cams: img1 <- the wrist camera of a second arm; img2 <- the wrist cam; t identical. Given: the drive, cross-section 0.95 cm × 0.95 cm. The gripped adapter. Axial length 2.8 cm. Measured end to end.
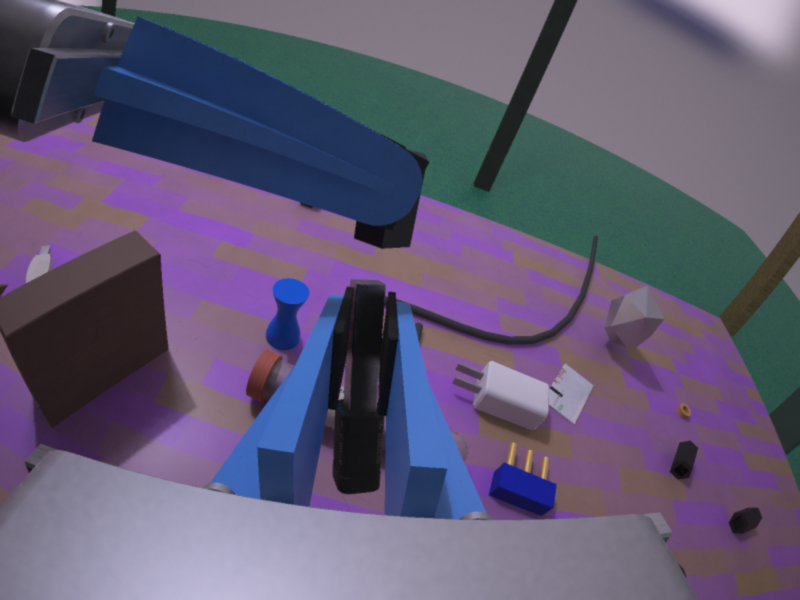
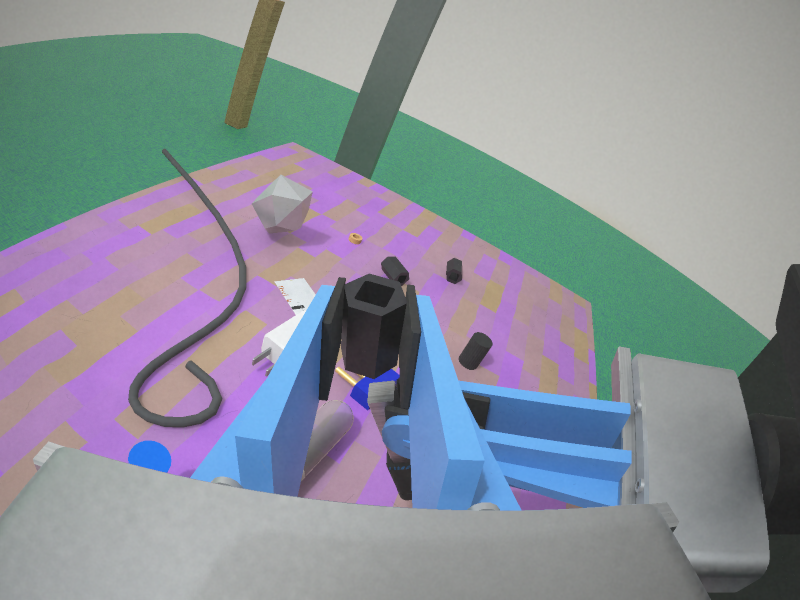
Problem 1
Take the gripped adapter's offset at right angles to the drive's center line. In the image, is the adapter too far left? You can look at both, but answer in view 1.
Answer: No
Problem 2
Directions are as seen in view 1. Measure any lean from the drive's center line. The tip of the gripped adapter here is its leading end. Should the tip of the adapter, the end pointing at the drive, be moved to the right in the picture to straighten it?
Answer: Yes
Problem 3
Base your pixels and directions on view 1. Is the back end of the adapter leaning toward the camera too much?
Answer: Yes
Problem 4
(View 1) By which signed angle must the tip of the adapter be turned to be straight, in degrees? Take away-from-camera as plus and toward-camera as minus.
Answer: -17.3°
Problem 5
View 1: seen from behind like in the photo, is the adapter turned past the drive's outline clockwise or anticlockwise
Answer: clockwise
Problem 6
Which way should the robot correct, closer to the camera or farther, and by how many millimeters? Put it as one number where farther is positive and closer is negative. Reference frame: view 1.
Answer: -2.4 mm
